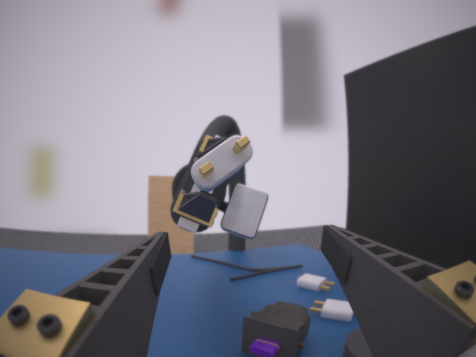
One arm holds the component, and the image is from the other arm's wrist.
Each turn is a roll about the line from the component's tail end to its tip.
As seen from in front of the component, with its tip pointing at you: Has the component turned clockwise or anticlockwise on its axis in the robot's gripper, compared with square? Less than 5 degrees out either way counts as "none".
Clockwise
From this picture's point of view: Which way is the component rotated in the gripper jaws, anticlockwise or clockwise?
Clockwise
